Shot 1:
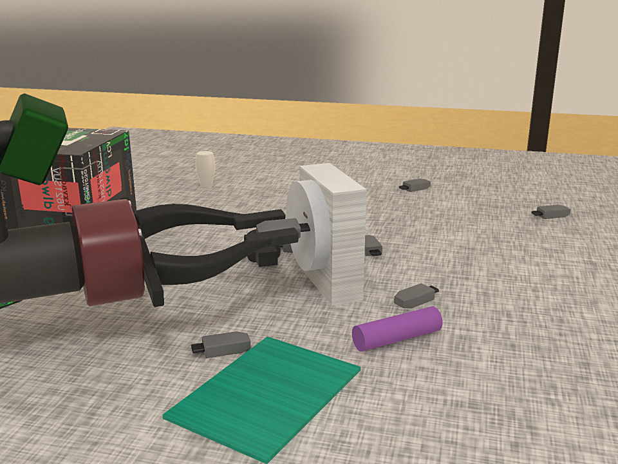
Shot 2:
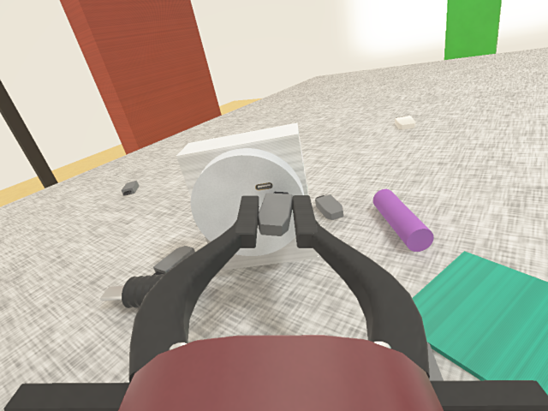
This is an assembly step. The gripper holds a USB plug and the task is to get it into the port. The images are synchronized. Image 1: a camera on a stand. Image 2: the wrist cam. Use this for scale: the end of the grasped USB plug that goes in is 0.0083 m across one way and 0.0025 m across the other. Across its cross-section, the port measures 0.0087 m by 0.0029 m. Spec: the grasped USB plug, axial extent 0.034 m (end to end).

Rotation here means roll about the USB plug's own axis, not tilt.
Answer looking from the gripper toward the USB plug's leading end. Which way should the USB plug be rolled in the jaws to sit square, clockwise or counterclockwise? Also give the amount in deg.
0°
